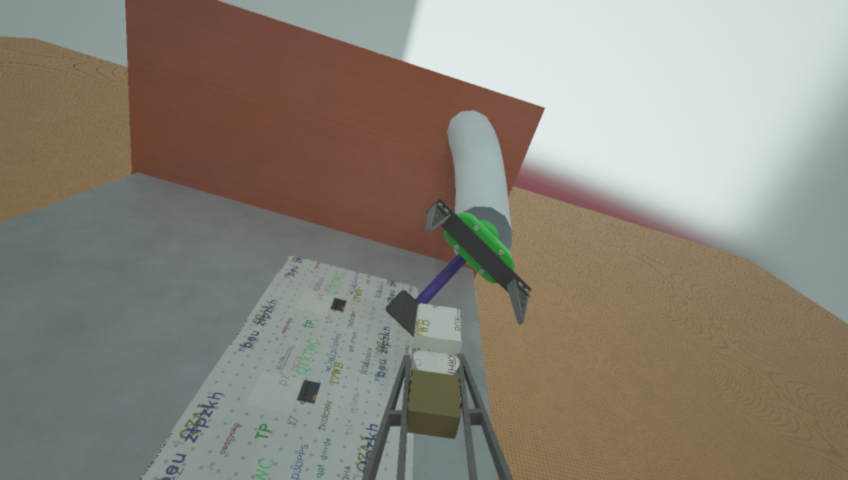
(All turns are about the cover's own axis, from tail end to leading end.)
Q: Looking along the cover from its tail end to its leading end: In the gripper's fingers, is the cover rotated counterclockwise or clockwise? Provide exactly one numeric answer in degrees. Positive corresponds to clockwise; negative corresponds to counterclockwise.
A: 9

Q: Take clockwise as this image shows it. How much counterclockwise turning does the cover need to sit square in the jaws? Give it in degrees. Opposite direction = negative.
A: 9

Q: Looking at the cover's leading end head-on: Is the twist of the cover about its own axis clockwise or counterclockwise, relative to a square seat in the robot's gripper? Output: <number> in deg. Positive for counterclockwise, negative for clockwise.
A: 9

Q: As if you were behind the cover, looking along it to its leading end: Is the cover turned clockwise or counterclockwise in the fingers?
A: Clockwise
